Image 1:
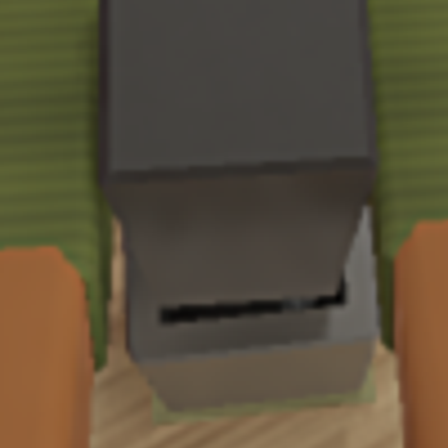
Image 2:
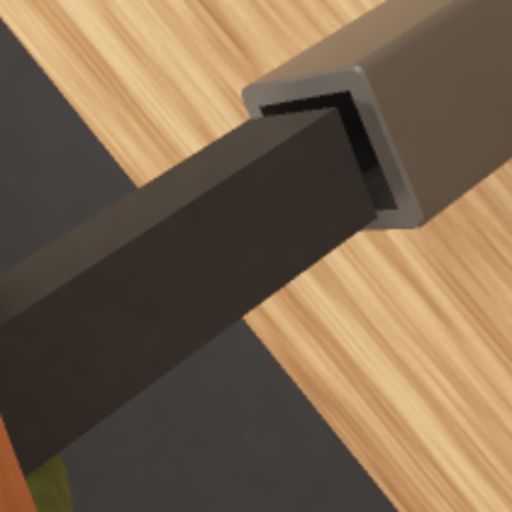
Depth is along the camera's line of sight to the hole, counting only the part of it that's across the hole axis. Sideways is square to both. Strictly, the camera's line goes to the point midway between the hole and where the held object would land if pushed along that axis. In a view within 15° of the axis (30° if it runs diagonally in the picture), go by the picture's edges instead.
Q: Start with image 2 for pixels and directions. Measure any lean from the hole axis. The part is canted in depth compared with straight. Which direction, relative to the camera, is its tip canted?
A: Away from the camera

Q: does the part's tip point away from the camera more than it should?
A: yes
